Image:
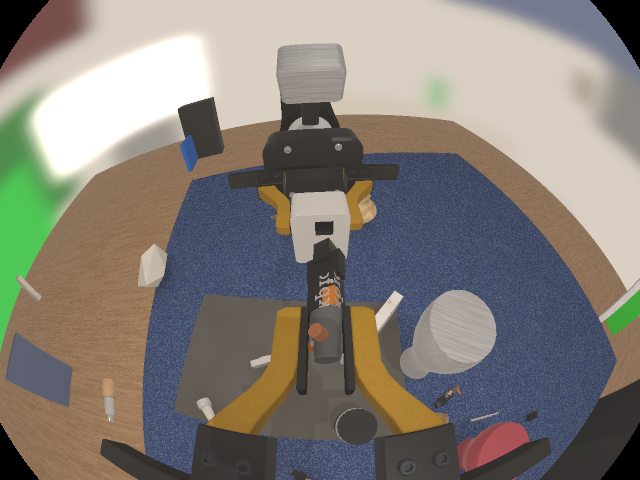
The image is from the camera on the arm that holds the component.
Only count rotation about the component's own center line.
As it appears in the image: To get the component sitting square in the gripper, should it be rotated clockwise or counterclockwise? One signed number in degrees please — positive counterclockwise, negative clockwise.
-31
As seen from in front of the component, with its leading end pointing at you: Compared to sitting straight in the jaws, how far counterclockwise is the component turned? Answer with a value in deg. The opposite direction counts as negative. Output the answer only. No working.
-31
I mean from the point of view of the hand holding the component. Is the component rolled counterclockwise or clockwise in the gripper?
Counterclockwise
